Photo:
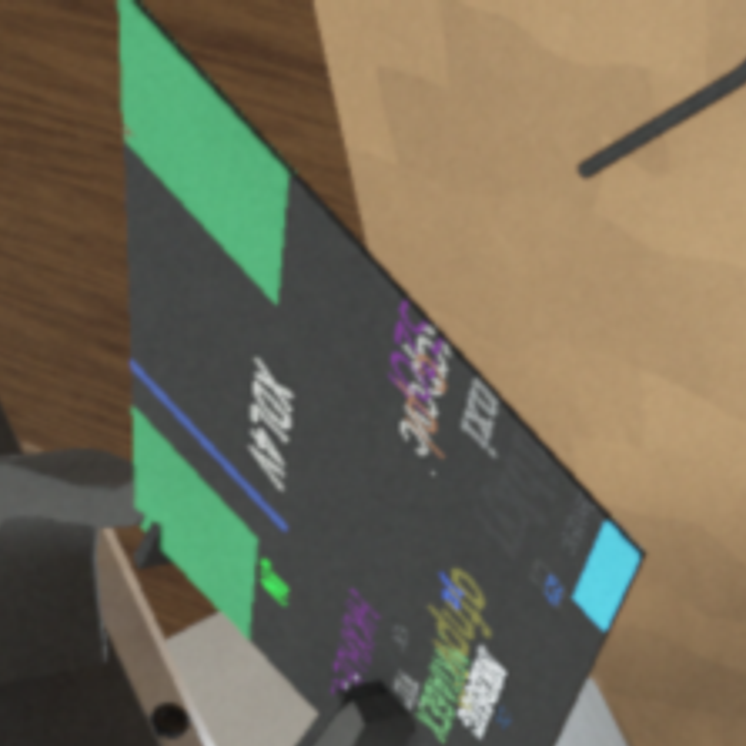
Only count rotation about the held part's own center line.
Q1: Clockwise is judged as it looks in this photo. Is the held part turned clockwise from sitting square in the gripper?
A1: no
